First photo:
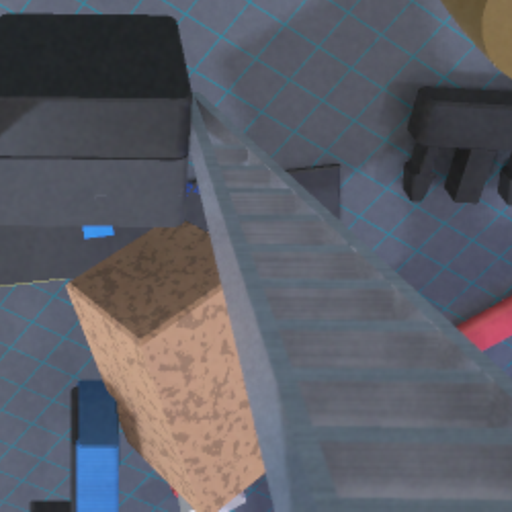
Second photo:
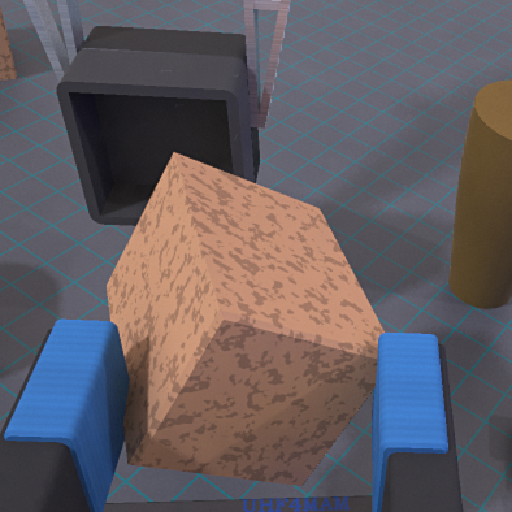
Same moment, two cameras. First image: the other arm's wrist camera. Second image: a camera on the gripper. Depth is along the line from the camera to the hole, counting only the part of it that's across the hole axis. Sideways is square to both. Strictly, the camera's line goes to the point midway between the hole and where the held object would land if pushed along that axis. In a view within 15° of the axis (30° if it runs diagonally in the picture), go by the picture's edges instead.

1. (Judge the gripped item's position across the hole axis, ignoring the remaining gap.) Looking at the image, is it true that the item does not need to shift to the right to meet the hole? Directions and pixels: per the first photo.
Yes
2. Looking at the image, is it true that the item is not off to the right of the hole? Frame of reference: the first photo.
No
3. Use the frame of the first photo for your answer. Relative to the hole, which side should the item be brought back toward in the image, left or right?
Left
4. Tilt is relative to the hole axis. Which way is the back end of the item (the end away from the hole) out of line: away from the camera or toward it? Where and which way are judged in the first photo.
Toward it
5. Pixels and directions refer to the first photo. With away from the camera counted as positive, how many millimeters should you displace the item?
-2.0 mm
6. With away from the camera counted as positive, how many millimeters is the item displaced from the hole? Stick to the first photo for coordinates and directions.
2.0 mm
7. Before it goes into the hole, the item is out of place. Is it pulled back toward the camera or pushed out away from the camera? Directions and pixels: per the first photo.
Pushed out
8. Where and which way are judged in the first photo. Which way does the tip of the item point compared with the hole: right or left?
Left
